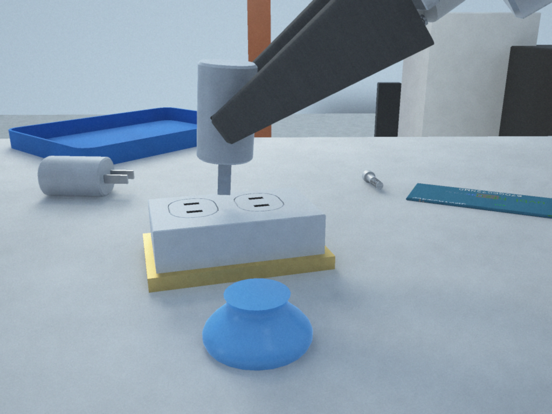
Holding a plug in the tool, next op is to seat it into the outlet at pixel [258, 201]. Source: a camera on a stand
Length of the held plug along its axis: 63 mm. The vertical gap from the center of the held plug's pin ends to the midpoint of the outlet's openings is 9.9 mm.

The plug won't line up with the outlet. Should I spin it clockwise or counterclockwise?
Spin it 10° counterclockwise.
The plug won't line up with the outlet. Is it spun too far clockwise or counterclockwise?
It's spun 10° too far clockwise.
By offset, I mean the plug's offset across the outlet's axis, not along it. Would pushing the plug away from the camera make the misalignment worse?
No
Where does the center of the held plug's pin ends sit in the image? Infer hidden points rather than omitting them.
(223, 190)
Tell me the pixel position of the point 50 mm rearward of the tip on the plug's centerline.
(226, 90)
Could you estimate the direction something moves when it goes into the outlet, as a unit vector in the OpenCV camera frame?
[0.00, 0.95, 0.32]
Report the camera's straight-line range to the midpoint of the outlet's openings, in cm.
27.9 cm
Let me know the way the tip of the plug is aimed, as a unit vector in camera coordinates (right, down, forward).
[-0.06, 0.93, 0.35]
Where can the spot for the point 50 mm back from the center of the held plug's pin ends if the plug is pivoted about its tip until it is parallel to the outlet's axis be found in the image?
(220, 89)
